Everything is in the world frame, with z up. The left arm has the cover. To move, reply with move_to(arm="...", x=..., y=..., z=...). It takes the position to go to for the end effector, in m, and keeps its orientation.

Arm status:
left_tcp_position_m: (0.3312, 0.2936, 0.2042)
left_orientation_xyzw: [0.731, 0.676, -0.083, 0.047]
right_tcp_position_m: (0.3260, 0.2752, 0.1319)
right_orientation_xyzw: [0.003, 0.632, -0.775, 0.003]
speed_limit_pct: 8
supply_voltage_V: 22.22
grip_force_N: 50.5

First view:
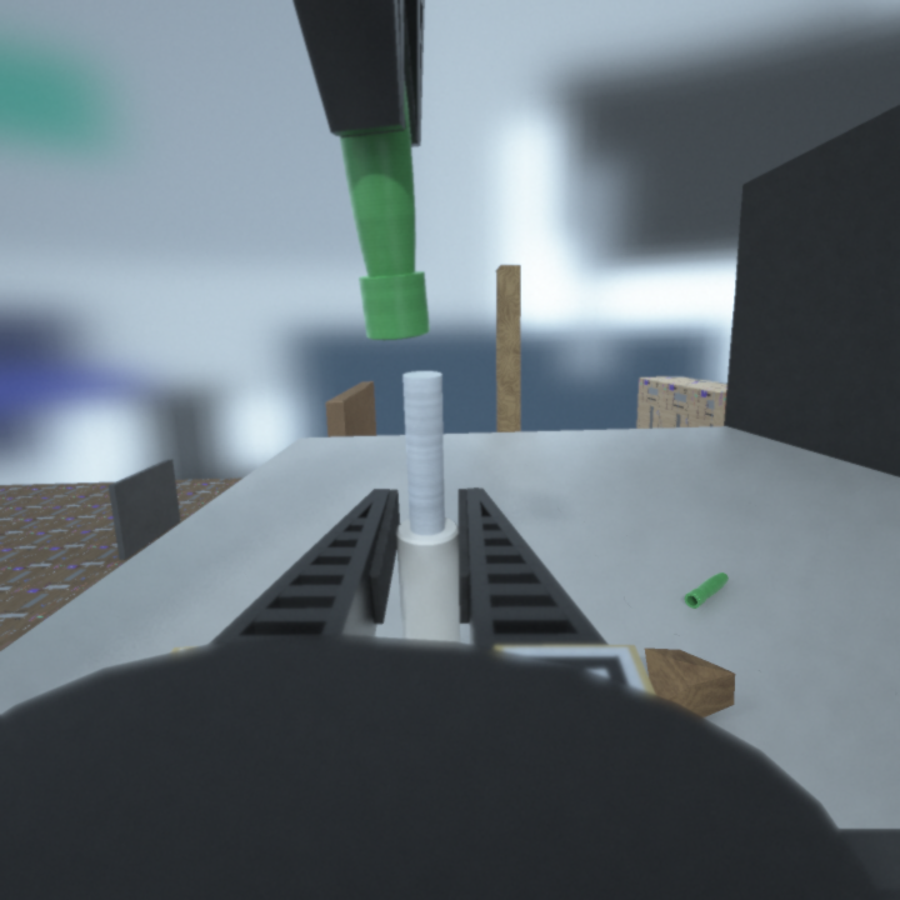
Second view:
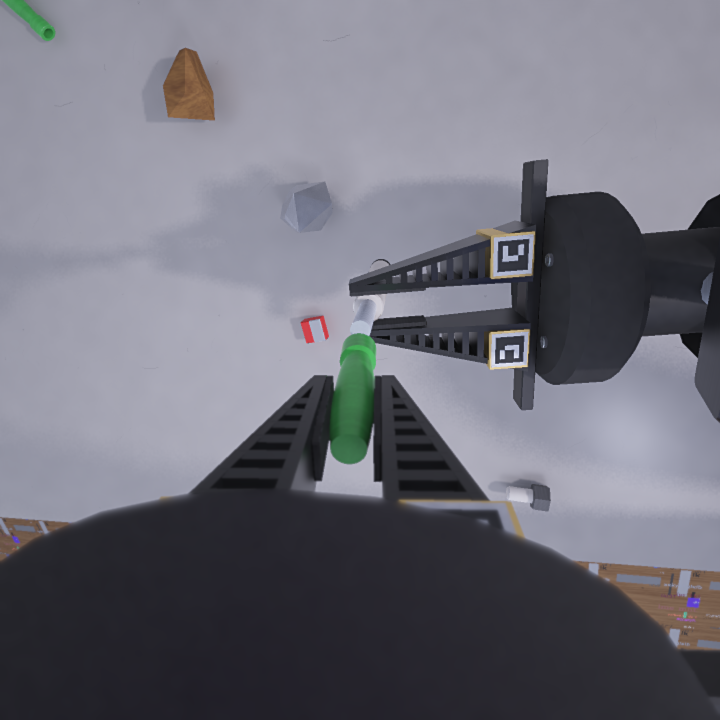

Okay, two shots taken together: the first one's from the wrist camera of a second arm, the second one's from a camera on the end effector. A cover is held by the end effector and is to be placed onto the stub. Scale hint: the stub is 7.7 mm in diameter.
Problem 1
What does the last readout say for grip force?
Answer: 50.5 N
